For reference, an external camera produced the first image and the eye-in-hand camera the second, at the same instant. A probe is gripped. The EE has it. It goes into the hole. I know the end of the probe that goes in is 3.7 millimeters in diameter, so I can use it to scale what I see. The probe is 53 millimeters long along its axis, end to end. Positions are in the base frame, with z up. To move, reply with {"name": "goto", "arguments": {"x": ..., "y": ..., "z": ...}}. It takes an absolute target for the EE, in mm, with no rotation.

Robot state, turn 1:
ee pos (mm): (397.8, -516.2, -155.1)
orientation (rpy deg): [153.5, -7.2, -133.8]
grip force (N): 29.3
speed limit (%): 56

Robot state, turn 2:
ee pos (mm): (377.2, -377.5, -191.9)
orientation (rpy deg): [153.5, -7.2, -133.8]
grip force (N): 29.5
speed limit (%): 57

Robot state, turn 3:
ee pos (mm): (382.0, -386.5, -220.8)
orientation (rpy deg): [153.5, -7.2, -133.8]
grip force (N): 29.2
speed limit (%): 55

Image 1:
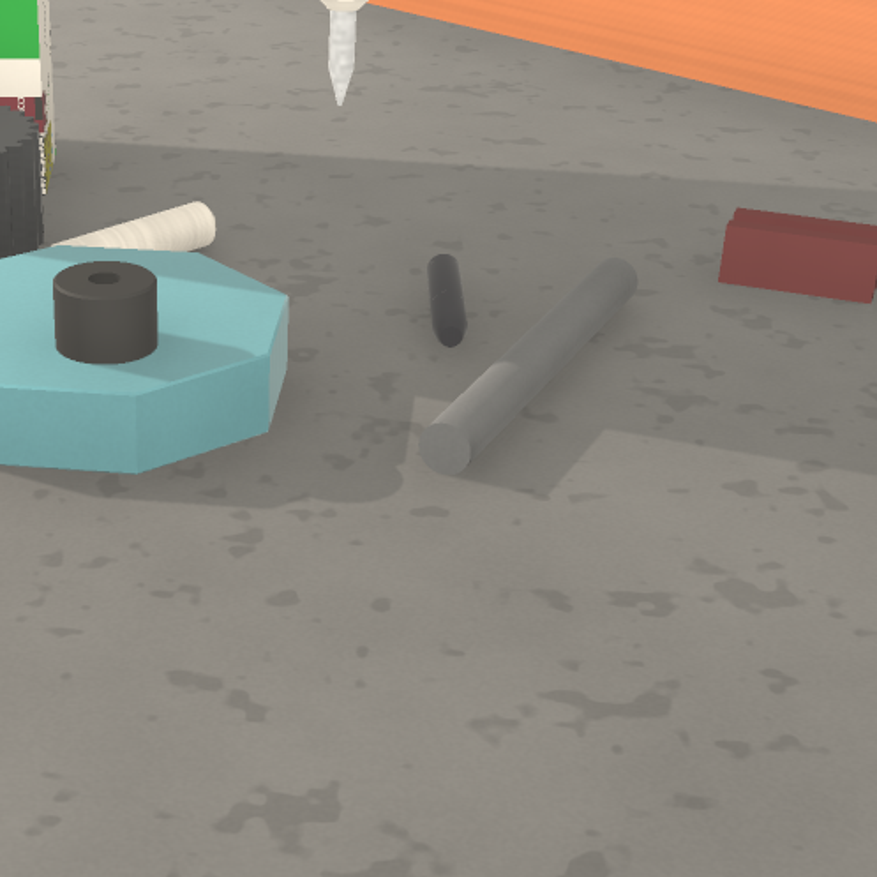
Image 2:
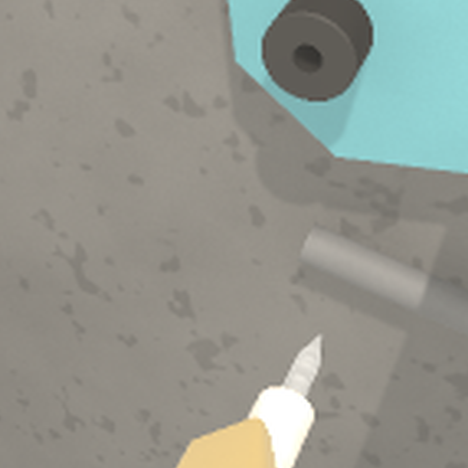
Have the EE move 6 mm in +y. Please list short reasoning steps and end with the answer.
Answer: Now at (382.0, -386.5, -220.8)
Move by (0.0, 6.0, 0.0)
x: 382.0 + 0.0 = 382.0
y: -386.5 + 6.0 = -380.5
z: -220.8 + 0.0 = -220.8
=> {"name": "goto", "arguments": {"x": 382.0, "y": -380.5, "z": -220.8}}
